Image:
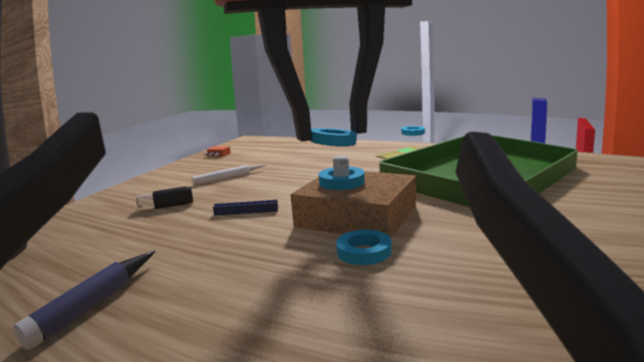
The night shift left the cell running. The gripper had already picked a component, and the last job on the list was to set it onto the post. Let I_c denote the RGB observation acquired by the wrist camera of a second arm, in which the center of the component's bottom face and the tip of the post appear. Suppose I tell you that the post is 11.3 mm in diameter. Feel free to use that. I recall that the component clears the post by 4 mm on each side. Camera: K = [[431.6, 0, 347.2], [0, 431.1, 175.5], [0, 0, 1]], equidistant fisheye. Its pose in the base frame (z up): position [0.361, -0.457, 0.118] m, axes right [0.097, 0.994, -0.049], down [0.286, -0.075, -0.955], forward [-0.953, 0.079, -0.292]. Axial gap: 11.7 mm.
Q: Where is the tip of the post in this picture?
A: (340, 158)
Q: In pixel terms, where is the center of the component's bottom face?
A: (332, 142)
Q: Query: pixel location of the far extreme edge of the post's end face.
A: (340, 156)
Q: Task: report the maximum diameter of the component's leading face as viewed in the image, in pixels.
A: 47 px
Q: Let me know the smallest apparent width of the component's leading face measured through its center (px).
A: 7 px
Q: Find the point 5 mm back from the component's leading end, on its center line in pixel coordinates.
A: (333, 135)
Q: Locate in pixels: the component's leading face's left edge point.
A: (309, 140)
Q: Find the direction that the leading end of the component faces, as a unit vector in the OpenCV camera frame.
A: [-0.08, 0.97, 0.23]
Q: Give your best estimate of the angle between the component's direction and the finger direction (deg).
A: 9°
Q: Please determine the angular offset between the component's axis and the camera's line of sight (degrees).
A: 81°
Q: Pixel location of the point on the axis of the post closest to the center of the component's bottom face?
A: (339, 141)
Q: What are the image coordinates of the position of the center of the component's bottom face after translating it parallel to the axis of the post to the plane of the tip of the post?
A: (333, 158)
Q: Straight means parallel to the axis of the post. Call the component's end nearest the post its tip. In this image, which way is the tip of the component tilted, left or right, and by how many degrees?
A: Left, 8 degrees
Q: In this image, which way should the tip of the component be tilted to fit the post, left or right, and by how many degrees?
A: Right, 8 degrees
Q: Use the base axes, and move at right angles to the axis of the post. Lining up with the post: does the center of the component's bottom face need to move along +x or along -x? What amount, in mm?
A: Can't tell exactly from this view: probably between 5.0 mm -x and 7.0 mm +x. A closer look or another angle would help.
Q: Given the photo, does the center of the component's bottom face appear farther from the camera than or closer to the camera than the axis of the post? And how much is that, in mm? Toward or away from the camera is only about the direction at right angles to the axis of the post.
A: Hard to tell from this view: probably between 7.0 mm closer and 5.0 mm farther. I'd look again from closer, or from another side.
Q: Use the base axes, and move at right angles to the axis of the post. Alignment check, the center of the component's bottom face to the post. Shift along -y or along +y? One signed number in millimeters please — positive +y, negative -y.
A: 4.8
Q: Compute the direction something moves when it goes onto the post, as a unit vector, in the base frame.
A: [0.00, 0.00, -1.00]
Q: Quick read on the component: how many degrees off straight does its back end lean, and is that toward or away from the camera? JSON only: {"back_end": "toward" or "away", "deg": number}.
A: {"back_end": "away", "deg": 3}
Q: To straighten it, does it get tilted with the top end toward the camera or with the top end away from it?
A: Top toward
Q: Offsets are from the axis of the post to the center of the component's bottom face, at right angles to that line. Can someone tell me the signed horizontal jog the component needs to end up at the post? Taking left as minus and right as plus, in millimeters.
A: +4.8 mm
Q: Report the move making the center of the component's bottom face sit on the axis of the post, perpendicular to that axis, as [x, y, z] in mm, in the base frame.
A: [0.1, 4.8, 0.0]
